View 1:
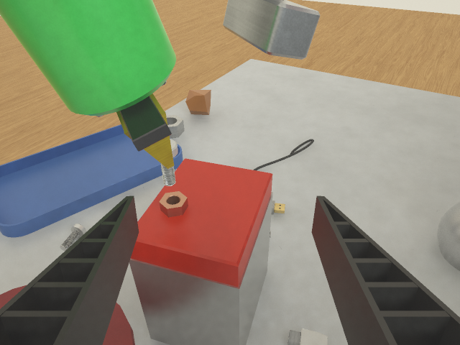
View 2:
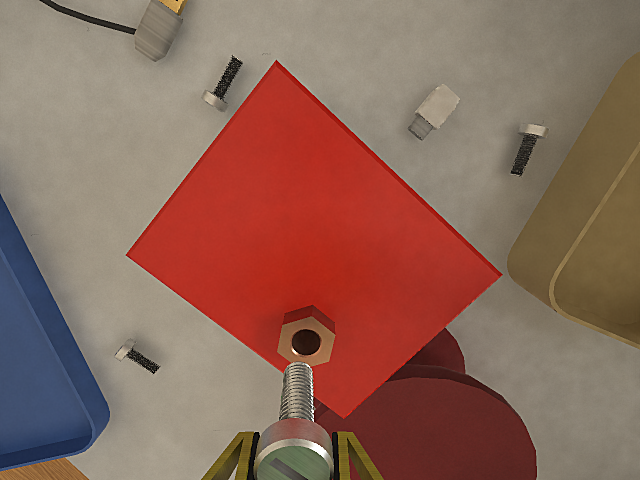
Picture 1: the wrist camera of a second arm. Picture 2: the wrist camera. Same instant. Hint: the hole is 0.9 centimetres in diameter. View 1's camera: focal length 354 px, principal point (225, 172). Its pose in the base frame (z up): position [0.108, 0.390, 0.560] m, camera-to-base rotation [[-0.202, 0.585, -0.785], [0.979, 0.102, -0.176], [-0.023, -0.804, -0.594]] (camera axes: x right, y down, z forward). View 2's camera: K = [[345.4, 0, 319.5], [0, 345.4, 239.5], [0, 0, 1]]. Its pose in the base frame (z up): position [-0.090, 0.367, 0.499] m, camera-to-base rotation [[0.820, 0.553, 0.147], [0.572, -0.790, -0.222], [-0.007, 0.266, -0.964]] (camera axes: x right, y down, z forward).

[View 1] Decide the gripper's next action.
Tilt the grasped part's rear end 2 degrees away from the viewer, pivoting on its tip. Move the grasped part 1 mm to the right and 1 mm toward the viewer. Then slide it straight in.
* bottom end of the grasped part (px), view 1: (169, 182)
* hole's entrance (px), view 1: (173, 199)
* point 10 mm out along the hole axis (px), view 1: (171, 188)
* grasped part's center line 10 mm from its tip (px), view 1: (168, 170)
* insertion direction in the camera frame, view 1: [0.02, 0.80, 0.59]
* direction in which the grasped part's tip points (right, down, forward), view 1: [0.01, 0.78, 0.62]
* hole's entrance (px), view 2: (306, 343)
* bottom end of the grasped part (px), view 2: (298, 373)
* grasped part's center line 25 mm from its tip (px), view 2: (294, 453)
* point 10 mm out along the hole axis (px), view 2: (304, 363)
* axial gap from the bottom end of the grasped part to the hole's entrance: 14 mm
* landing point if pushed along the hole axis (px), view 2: (301, 344)
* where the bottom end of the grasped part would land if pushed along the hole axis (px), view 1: (172, 198)
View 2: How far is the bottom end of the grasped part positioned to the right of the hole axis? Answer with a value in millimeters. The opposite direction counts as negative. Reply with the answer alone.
-1
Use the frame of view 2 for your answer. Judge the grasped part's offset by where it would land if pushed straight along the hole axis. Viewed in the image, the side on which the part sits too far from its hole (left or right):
Left
